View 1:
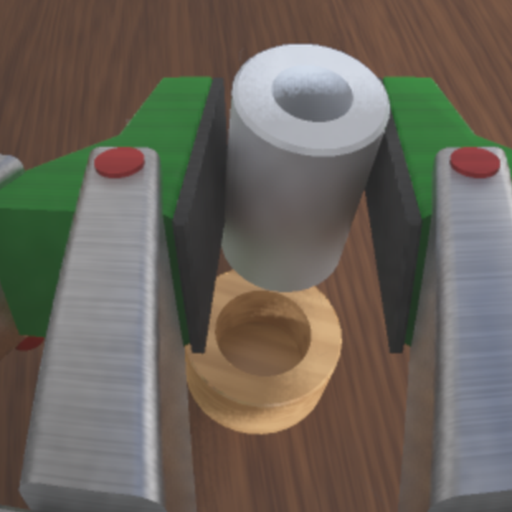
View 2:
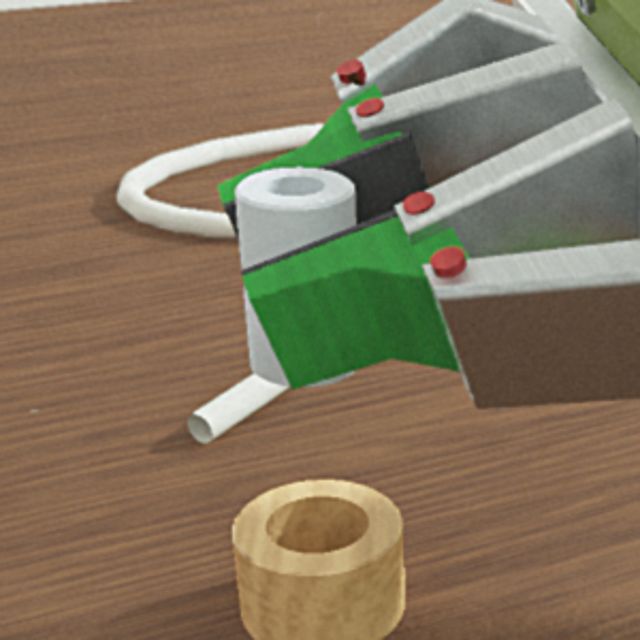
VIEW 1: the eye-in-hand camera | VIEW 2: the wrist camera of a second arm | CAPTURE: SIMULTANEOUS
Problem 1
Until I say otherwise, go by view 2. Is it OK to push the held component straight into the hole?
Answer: Yes. It's lined up and straight, so guide it straight in.
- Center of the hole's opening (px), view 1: (263, 332)
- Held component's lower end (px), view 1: (282, 238)
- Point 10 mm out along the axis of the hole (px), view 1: (268, 306)
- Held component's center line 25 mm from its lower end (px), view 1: (308, 111)
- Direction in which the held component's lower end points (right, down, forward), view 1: [-0.13, 0.70, 0.71]
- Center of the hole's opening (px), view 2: (317, 523)
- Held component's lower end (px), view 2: (306, 361)
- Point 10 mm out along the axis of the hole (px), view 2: (314, 473)
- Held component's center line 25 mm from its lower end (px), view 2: (296, 205)
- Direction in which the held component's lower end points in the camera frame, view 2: [-0.02, 0.84, 0.54]
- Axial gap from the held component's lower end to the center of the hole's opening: 30.3 mm
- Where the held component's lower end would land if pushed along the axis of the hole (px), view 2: (317, 524)
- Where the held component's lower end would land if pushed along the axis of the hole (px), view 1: (262, 332)

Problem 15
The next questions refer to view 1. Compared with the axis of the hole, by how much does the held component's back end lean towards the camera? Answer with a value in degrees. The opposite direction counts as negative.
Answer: 0

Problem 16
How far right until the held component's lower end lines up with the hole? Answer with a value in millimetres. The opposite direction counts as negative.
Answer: 0.1
